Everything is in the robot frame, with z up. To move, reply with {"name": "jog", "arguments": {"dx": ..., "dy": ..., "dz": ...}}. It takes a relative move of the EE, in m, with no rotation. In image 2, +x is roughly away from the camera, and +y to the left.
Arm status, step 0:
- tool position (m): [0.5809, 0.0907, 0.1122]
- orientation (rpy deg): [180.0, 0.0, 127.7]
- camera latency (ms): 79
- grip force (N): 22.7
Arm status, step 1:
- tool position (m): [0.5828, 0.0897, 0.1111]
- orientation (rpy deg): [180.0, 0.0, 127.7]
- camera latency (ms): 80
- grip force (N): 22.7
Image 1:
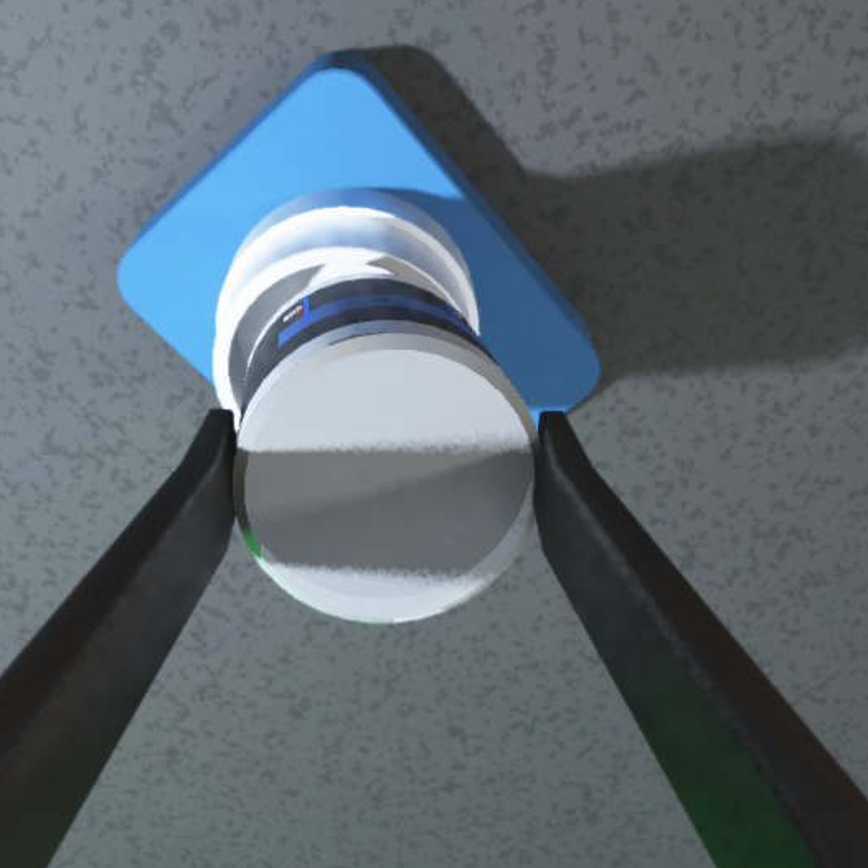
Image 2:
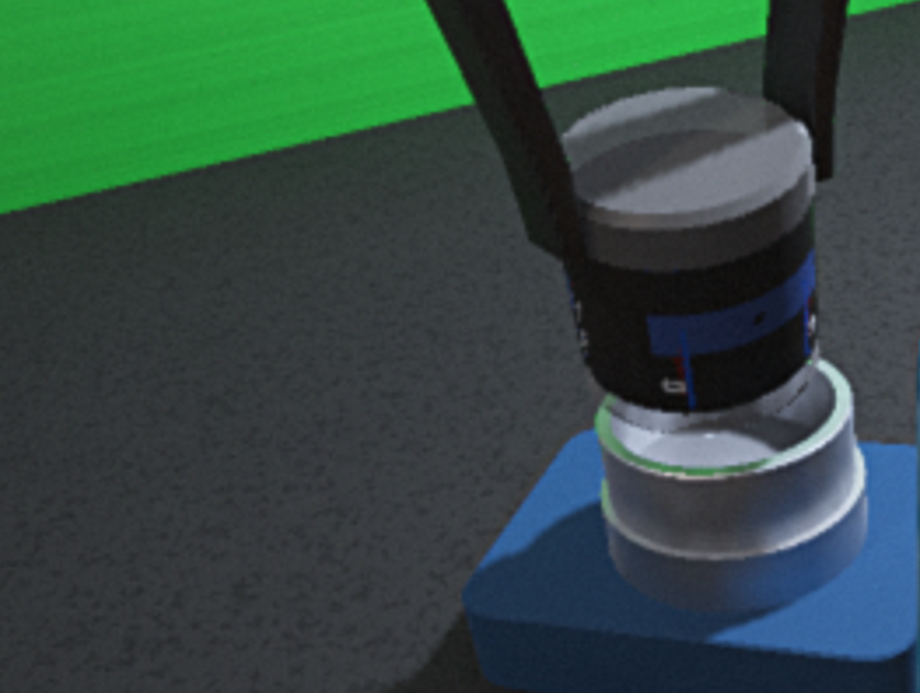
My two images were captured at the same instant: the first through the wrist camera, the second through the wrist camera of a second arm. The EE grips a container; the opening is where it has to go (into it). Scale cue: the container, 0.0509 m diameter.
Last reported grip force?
22.7 N
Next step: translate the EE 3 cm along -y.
{"name": "jog", "arguments": {"dx": 0.0000, "dy": -0.0300, "dz": 0.0000}}
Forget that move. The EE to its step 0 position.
{"name": "jog", "arguments": {"dx": -0.0019, "dy": 0.0010, "dz": 0.0011}}
